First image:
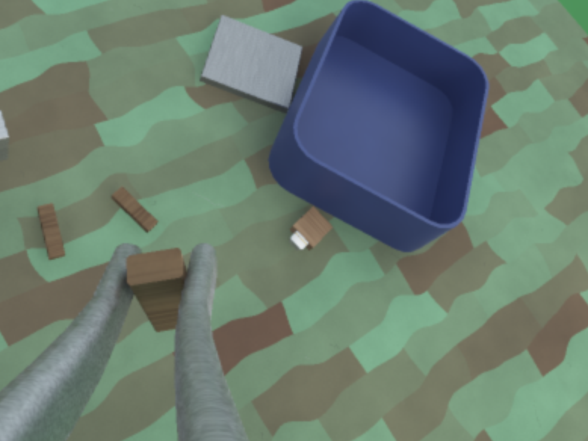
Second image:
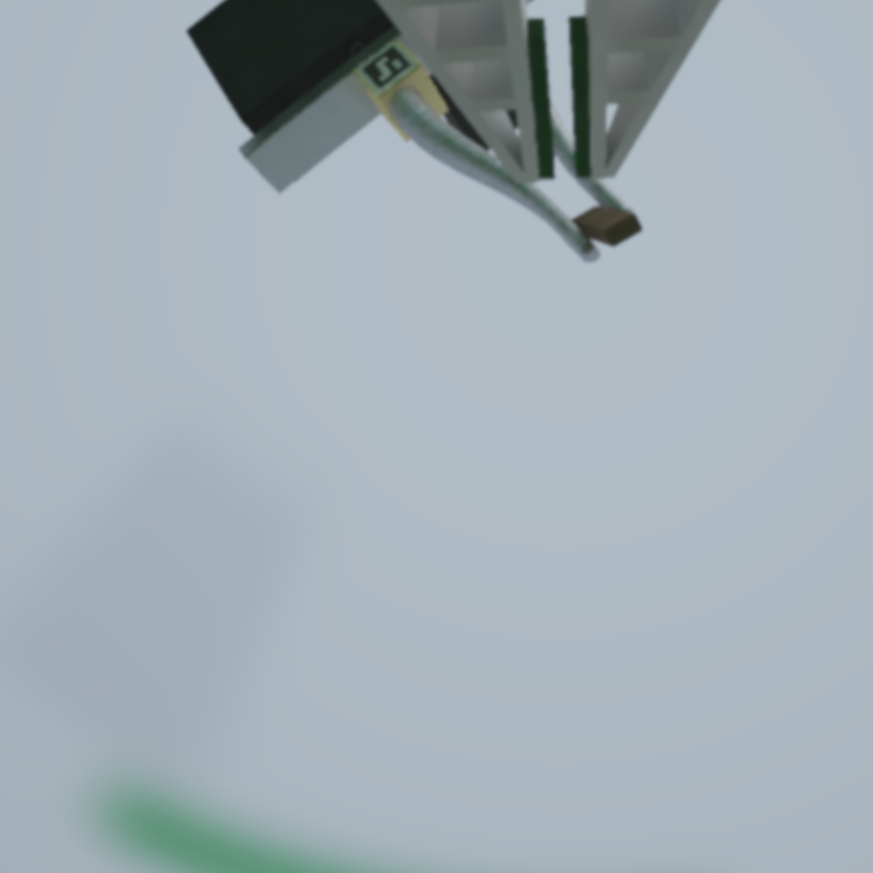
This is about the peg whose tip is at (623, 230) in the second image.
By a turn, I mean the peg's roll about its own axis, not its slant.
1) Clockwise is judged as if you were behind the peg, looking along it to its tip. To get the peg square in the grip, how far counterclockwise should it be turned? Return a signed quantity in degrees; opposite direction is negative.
-10
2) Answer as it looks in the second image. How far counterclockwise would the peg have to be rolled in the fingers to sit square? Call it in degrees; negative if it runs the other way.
10
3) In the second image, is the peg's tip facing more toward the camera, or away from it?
Toward
